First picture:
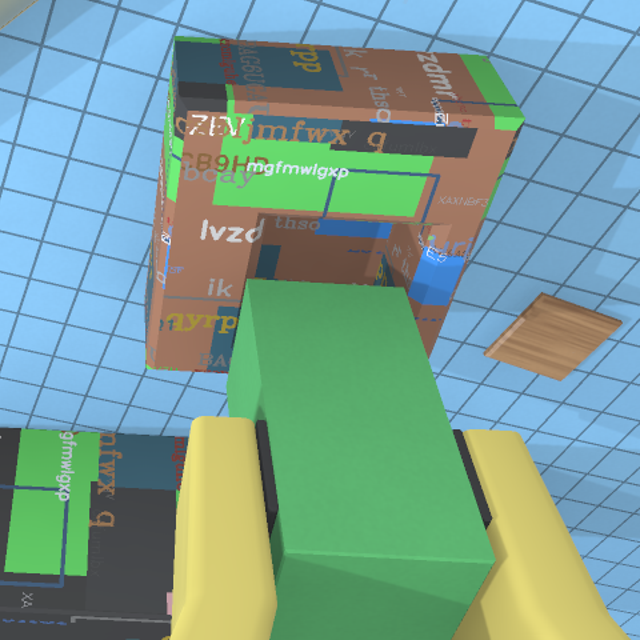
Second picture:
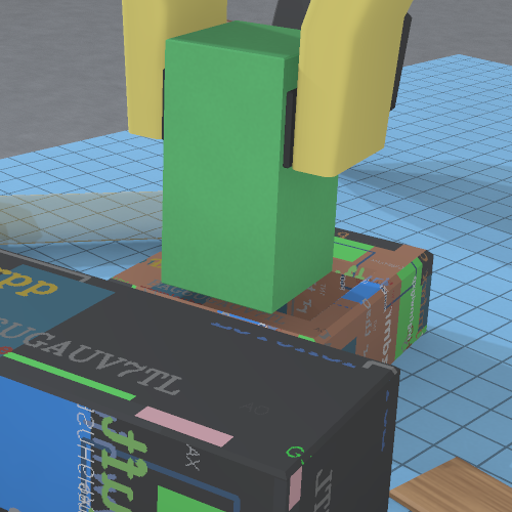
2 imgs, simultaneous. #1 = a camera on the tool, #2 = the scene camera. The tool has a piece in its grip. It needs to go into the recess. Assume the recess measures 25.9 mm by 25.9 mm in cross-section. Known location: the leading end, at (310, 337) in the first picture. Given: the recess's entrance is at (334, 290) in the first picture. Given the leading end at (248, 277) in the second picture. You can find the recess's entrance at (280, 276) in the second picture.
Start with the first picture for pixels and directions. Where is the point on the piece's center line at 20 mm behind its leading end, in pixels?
(329, 432)
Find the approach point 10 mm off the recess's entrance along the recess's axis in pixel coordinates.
(345, 334)
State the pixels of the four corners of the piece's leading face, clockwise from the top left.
(246, 277), (403, 286), (367, 392), (225, 384)
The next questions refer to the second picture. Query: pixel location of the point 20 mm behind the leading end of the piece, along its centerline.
(252, 183)
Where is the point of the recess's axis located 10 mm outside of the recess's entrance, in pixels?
(282, 231)
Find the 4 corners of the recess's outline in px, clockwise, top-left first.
(193, 282), (258, 243), (364, 271), (305, 314)
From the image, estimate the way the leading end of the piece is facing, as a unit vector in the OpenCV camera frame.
[-0.04, 0.95, 0.31]
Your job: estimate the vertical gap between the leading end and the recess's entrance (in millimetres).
2
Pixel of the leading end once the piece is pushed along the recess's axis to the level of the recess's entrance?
(247, 288)
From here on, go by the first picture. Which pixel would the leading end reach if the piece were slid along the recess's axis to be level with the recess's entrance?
(308, 328)
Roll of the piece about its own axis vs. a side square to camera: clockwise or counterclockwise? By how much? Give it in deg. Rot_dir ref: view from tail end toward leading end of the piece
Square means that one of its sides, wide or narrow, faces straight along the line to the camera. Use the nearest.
19 degrees clockwise
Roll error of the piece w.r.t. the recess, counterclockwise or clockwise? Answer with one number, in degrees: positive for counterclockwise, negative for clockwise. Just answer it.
0
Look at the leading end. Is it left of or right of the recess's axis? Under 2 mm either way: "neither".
left
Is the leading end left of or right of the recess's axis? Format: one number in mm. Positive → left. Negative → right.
6
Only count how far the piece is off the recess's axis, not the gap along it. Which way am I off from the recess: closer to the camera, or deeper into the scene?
Deeper into the scene.
